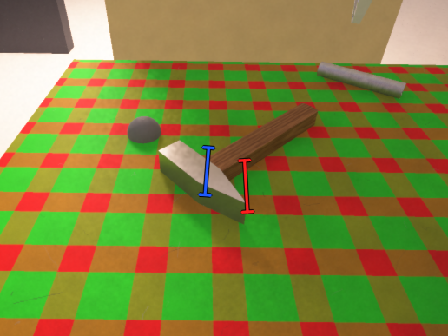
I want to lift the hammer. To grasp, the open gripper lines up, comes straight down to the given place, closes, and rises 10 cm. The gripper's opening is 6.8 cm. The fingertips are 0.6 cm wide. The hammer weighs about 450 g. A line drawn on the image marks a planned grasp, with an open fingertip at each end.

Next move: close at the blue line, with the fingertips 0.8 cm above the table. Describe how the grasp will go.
A finger hits the hammer on the way in.
